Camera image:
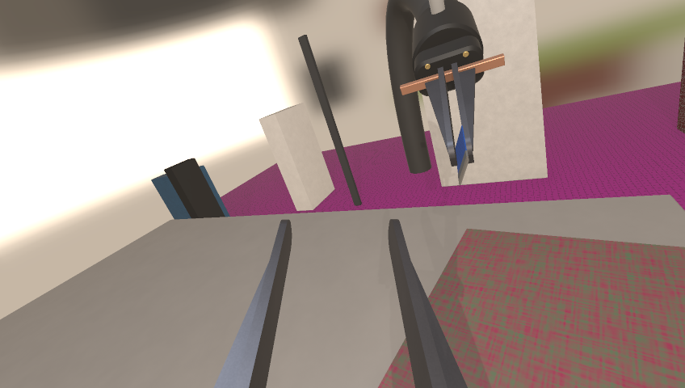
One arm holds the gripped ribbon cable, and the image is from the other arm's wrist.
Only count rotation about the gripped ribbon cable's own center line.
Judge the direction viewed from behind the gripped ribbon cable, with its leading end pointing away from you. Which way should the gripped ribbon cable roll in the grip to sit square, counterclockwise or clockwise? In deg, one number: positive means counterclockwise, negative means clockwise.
-20
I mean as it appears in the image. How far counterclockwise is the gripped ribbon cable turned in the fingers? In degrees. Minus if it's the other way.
-20
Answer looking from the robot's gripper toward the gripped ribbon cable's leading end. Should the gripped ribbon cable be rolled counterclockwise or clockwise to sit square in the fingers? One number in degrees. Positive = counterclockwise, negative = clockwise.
-20
